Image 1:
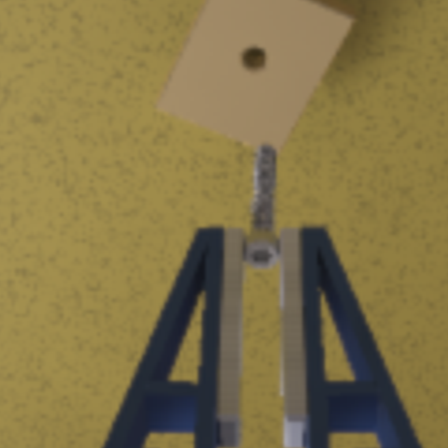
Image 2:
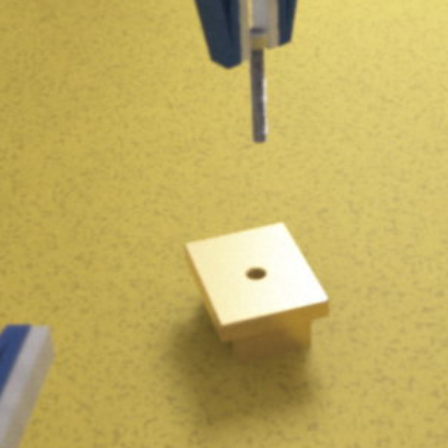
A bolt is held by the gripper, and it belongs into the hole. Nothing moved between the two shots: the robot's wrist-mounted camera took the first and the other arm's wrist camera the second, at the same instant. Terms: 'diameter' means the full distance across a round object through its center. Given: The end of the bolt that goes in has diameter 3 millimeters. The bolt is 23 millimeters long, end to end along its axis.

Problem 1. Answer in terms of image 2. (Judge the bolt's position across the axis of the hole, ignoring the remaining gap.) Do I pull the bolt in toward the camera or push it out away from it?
Push it out away from the camera, 6 mm.
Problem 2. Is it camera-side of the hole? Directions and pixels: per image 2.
Yes.
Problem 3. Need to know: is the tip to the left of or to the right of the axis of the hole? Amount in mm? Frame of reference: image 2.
Right, 2 mm
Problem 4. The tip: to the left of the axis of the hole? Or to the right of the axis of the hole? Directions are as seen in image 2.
Right
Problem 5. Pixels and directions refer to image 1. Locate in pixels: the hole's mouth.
[254, 59]
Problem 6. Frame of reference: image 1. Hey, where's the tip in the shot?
[266, 152]
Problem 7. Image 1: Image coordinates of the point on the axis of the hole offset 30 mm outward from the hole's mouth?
[251, 153]
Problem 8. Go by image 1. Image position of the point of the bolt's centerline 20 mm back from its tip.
[262, 239]
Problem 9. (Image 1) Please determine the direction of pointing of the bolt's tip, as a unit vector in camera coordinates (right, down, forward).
[0.03, -0.55, 0.83]
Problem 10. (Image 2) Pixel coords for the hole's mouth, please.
[256, 273]
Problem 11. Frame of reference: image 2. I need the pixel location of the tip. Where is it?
[259, 140]
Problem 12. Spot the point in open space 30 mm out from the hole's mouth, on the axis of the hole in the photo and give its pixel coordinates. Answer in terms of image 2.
[251, 160]
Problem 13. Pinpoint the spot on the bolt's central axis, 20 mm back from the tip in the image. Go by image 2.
[256, 47]
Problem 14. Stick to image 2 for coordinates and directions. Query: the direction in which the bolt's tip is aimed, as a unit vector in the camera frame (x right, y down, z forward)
[-0.02, 0.81, 0.58]
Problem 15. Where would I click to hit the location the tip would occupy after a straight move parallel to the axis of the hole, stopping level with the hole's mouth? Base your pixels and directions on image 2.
[265, 288]
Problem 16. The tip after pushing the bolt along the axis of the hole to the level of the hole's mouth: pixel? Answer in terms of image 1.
[267, 31]
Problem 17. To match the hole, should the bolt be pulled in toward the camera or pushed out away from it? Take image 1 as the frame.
Pushed out
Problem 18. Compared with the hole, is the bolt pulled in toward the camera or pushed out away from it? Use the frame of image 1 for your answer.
Pulled in
